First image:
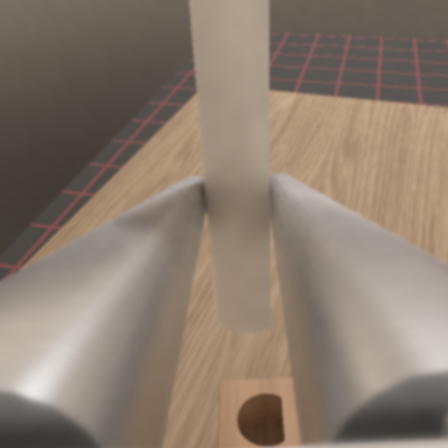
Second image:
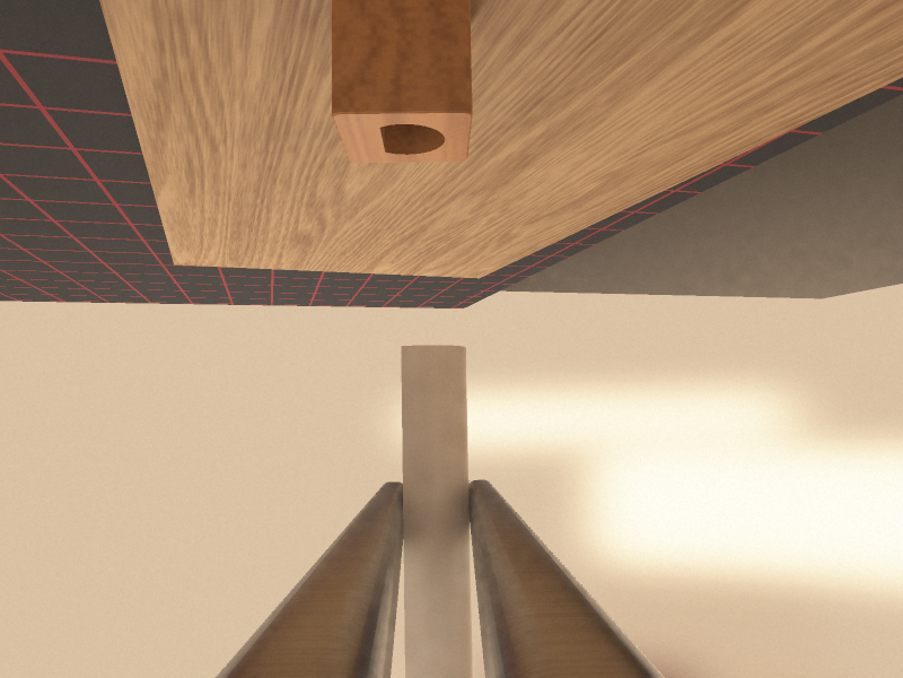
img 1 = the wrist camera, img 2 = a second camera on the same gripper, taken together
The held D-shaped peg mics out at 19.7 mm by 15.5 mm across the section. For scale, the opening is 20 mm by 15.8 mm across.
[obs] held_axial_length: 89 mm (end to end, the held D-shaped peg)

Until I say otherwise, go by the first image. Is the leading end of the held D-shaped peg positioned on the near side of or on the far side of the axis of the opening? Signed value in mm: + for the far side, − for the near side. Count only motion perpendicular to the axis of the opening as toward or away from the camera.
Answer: 0
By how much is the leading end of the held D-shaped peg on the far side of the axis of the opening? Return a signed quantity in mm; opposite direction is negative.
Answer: 0
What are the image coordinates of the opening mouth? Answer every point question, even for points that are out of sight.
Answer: [266, 418]
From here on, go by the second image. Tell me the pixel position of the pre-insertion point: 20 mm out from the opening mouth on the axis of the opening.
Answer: [406, 217]
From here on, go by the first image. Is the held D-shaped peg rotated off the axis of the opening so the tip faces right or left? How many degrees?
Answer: 0°
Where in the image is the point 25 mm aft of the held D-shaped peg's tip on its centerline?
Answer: [247, 237]
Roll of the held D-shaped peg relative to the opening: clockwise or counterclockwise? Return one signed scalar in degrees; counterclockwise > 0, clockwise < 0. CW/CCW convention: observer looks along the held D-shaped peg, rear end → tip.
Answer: 0
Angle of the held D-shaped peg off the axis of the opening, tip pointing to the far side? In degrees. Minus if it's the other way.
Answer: 0
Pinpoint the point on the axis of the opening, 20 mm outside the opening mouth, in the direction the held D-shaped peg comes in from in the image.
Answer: [265, 380]
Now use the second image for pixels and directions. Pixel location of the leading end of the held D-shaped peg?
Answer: [425, 348]
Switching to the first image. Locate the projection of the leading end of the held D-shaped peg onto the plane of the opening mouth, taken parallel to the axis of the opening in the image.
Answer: [253, 420]
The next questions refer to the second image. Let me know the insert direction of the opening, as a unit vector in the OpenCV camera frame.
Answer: [-0.02, -1.00, 0.09]
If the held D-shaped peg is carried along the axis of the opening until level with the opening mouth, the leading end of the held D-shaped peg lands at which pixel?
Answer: [422, 139]
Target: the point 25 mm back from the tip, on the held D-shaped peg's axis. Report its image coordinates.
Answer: [427, 451]
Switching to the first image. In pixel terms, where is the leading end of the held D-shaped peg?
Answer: [249, 306]
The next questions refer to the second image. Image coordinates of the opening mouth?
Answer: [405, 140]
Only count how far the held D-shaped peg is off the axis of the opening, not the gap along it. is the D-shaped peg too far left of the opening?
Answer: no
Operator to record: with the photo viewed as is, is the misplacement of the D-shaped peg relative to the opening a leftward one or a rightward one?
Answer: Rightward
